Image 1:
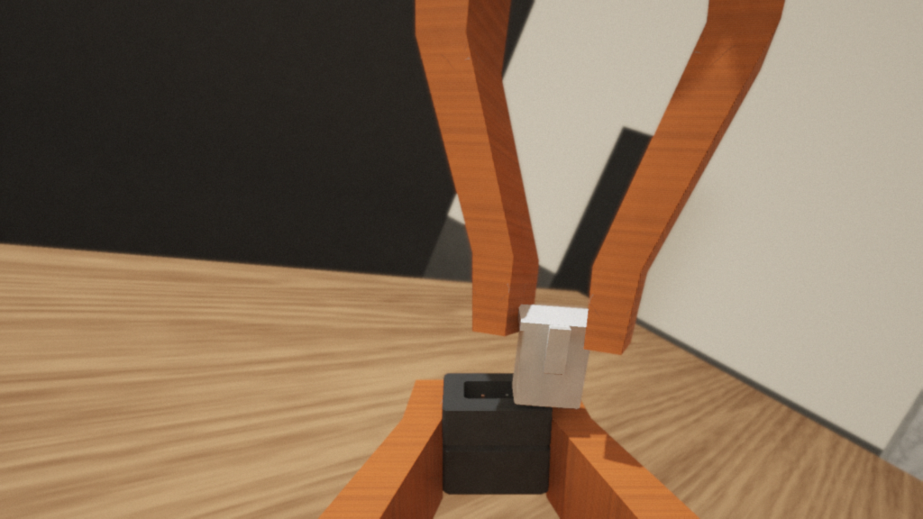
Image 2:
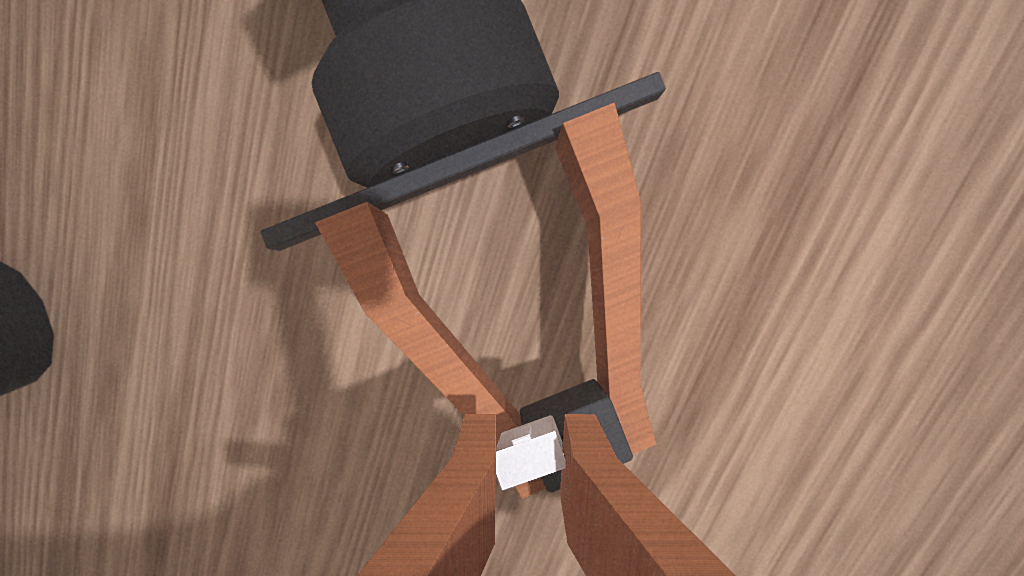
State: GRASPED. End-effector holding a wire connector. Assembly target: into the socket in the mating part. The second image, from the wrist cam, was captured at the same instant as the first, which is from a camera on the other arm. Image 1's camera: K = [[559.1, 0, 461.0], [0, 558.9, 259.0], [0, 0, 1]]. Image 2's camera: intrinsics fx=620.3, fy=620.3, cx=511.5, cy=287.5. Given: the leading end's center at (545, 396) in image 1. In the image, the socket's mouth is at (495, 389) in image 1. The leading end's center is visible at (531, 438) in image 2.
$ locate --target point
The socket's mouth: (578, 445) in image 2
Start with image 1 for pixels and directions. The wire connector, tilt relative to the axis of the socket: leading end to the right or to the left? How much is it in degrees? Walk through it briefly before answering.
Leading end at (545, 396)
20 mm back along its center line: (556, 319)
If it were straight, that would be at (548, 315)
The difference has a component of 7.4 px to the right
At about 4.55 px/mm, that's 7.4 / 4.55 = 1.6 mm
Its tail end leans asin(1.6 / 20) = 5° that way, so its leading end points to the left
So: Left, 5 degrees
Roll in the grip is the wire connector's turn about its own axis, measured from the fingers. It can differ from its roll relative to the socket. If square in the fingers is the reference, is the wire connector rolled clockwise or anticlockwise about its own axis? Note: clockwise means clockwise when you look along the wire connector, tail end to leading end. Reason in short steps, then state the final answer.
Across its leading end, its midline runs from (513, 394) to (577, 398)
Square in the fingers, that would run from (514, 387) to (576, 405)
So it's rolled about 21° anticlockwise
So: Anticlockwise
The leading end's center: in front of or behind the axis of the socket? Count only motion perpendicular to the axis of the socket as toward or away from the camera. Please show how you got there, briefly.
Image 1: leading end at (545, 396), socket at (495, 389)
Image 2: leading end at (531, 438), socket at (578, 445)
Let g be the gap along the axis, d the offset away from image 1's camera, and s the offset to the right in image 1
s ≈ 12.0 mm
In image 1 it looks -1.2 mm out along the axis: 0.89 g + 0.46 d - 0.02 s = -1.2
In image 2 it looks -6.7 mm out along the axis: 0.35 g + 0.92 d - 0.14 s = -6.7
Solving: g = 2.2 mm, d = -6.3 mm
So: In front
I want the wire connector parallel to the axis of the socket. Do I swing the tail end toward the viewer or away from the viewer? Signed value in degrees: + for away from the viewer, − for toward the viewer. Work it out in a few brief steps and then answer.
Leading end at (545, 396)
20 mm back along its center line: (556, 319)
If it were straight, that would be at (548, 315)
The difference has a component of 3.2 px toward the viewer
At about 1.57 px/mm, that's 3.2 / 1.57 = 2.0 mm
Its tail end leans asin(2.0 / 20) = 6° that way, so its leading end points away from the viewer
So: 6
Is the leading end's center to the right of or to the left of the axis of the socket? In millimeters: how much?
Right, 12.0 mm
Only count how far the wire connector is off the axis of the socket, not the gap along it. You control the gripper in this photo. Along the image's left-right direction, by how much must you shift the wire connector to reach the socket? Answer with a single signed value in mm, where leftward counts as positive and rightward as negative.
+12.0 mm
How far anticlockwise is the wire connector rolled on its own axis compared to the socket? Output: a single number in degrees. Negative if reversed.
-1
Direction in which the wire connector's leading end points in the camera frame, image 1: [-0.07, 0.93, 0.36]
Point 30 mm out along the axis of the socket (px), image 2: (598, 490)
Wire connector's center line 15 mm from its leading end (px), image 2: (529, 453)
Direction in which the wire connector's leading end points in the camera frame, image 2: [0.07, 0.00, 1.00]
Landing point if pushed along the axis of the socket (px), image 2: (531, 436)
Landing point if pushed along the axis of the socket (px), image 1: (544, 404)
